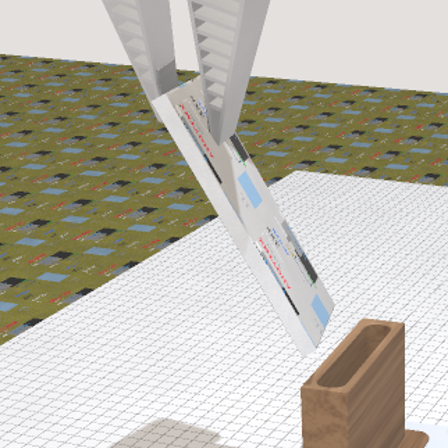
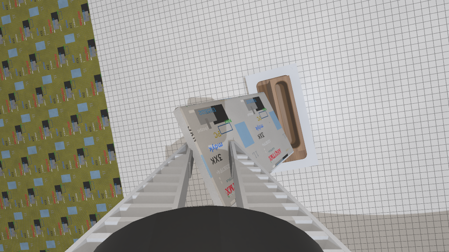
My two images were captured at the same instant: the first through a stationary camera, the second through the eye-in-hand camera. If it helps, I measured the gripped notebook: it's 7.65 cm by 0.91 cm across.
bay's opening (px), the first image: (355,353)
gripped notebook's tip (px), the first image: (319,329)
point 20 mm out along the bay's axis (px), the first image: (355,314)
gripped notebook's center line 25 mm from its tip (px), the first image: (293,285)
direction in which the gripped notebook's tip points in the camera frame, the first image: [0.47, 0.83, 0.28]
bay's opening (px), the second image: (287,114)
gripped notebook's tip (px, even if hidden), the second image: (275,122)
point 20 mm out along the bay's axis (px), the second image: (290,115)
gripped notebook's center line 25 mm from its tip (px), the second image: (266,126)
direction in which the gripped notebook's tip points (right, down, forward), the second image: [0.60, -0.19, 0.78]
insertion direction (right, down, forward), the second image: [0.15, -0.06, 0.99]
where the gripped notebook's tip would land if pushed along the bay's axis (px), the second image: (274,121)
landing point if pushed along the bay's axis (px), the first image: (320,353)

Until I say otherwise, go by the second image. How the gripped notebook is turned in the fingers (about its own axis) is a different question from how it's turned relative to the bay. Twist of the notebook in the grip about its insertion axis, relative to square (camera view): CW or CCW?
CCW

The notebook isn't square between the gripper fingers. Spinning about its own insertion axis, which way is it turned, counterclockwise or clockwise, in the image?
counterclockwise

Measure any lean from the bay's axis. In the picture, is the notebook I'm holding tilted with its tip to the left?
No

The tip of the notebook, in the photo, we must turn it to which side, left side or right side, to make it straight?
left

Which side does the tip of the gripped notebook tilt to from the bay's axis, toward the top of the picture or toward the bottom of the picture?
up

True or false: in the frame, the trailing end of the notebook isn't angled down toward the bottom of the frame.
False

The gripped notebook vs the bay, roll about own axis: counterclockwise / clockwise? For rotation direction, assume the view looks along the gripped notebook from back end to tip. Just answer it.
counterclockwise

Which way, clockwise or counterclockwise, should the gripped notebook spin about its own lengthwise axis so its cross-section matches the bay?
clockwise

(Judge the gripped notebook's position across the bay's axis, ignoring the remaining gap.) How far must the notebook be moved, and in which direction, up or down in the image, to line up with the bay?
8 mm up

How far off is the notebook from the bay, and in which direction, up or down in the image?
8 mm down
